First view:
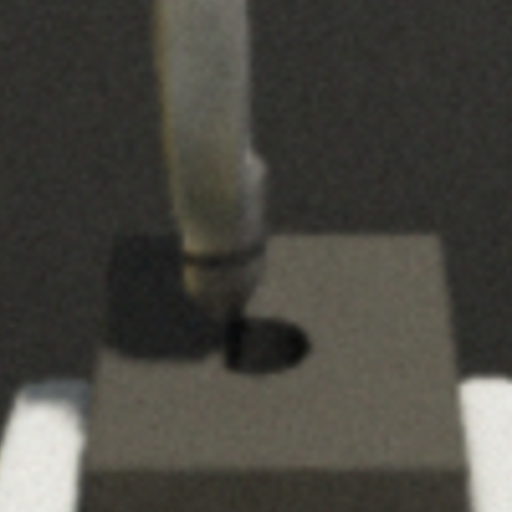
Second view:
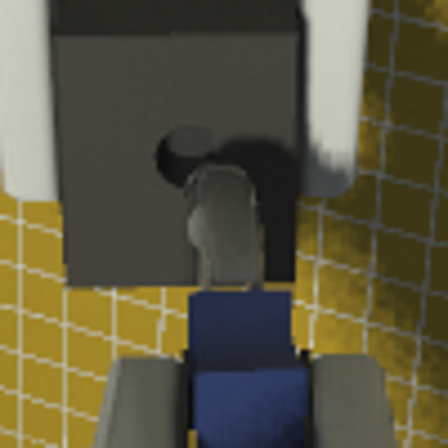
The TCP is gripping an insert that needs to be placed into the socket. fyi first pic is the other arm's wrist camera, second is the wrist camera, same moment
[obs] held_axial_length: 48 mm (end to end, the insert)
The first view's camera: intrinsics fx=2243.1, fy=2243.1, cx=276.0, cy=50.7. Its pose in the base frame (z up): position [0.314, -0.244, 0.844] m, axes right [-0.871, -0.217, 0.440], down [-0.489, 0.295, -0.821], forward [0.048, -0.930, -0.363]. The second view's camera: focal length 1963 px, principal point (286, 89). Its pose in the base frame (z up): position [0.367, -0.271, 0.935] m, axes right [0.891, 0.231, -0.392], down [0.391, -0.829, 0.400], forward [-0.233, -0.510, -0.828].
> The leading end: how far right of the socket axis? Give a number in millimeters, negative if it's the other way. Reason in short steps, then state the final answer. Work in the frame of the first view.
Leading end at (220, 307), socket at (257, 345)
Gap along the axis ≈ 2.5 mm
Pushed straight in, it lands at (220, 337)
Its miss has a component of 36.6 px left
Scale that way ≈ 14.02 px/mm
Offset = 36.6 / 14.02 = 2.6 mm
=> -2.6
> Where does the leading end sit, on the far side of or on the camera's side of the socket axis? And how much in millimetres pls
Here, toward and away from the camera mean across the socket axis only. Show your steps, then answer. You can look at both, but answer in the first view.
The first view: leading end at (220, 307), socket at (257, 345)
The second view: leading end at (217, 176), socket at (191, 157)
Let g be the gap along the axis, d the offset away from the first view's camera, and s the offset to the right in the first view
s ≈ -2.6 mm
In the first view it looks 2.7 mm out along the axis: 0.84 g + 0.54 d + 0.01 s = 2.7
In the second view it looks 2.0 mm out along the axis: 0.45 g + 0.89 d + 0.01 s = 2.0
Solving: g = 2.6 mm, d = 0.9 mm
=> Far side, 0.9 mm
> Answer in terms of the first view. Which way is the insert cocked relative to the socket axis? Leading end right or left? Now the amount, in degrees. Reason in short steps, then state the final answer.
Leading end at (220, 307)
20 mm back along its center line: (205, 53)
If it were straight, that would be at (216, 53)
The difference has a component of 11.2 px left
At about 14.87 px/mm, that's 11.2 / 14.87 = 0.8 mm
Its tail end leans asin(0.8 / 20) = 2° that way, so its leading end points right
=> Right, 2 deg
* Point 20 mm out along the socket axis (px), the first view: (255, 93)
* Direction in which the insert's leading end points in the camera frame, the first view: [0.04, 0.91, 0.42]
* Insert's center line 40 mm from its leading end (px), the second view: (244, 386)
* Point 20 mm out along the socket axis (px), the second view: (193, 250)
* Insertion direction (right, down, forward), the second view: [-0.05, -0.42, 0.91]
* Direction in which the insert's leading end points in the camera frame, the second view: [-0.09, -0.42, 0.90]
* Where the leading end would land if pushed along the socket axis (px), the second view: (216, 165)
